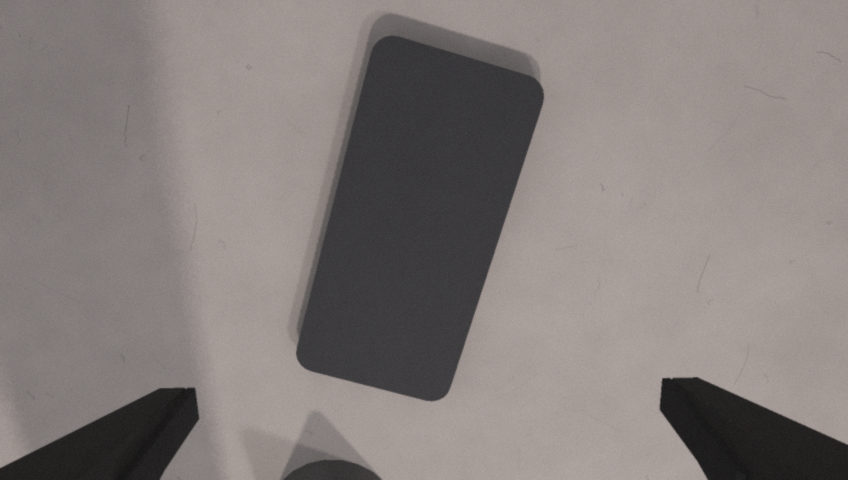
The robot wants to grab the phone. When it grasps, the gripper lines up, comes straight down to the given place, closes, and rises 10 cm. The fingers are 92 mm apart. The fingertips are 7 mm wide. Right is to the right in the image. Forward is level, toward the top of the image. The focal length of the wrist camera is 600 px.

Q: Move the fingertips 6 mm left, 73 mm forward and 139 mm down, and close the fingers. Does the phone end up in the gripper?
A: No

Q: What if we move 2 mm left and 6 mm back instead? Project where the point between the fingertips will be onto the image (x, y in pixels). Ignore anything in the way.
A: [420, 424]

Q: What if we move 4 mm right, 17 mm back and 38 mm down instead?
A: [440, 384]

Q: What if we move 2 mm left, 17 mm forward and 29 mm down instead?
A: [420, 271]

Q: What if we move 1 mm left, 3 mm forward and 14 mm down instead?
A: [422, 354]

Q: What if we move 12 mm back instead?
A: [428, 453]

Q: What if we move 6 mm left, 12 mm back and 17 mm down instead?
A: [403, 410]

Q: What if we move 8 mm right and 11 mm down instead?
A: [465, 372]
